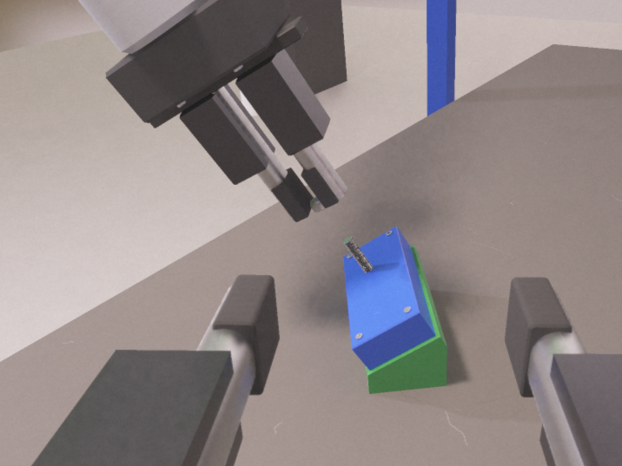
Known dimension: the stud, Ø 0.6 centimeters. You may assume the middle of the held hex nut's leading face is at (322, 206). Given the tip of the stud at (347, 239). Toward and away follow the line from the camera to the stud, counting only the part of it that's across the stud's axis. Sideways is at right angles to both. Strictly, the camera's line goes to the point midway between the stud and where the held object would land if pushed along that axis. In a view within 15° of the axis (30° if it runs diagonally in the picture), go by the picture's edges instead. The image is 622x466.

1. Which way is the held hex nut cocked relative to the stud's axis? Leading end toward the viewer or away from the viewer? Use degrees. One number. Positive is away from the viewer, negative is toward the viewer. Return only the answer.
0.0

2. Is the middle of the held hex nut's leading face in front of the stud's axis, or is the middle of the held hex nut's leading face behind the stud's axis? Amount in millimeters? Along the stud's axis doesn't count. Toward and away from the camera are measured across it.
0.1 mm behind

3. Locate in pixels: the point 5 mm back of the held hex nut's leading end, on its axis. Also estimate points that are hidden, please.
(317, 199)

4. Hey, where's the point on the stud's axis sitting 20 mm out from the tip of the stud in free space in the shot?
(327, 213)

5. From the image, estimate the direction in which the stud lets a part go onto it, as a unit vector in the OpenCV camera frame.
[0.50, 0.68, 0.53]

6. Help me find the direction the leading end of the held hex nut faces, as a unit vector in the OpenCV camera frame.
[0.50, 0.68, 0.53]

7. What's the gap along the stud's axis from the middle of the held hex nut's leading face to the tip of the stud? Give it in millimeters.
24.6 mm

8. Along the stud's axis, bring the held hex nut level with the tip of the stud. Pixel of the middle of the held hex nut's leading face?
(347, 239)
